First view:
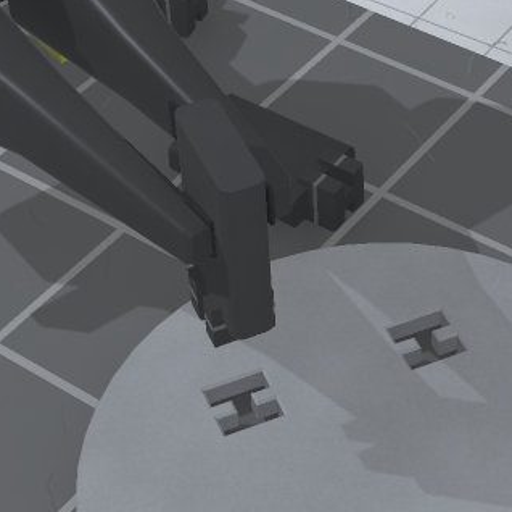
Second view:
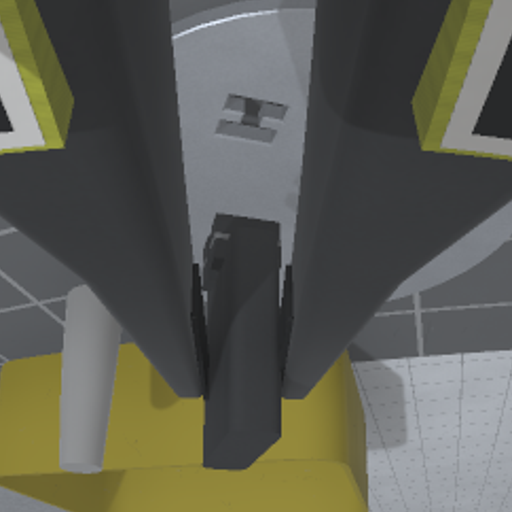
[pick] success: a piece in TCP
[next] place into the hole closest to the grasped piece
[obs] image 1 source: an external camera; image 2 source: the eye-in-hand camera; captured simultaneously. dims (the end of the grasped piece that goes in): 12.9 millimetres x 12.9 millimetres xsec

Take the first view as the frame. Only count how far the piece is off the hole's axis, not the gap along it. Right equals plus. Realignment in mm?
0.7 mm
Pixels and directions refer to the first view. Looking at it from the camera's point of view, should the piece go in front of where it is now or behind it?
behind
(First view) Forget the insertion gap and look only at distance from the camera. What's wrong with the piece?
Too close to the camera.
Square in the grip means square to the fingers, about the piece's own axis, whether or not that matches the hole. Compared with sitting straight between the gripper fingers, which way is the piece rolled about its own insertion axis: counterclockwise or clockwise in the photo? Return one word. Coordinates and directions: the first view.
clockwise
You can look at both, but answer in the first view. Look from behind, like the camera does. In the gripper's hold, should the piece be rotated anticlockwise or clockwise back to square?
It should be rotated anticlockwise by 14 degrees.
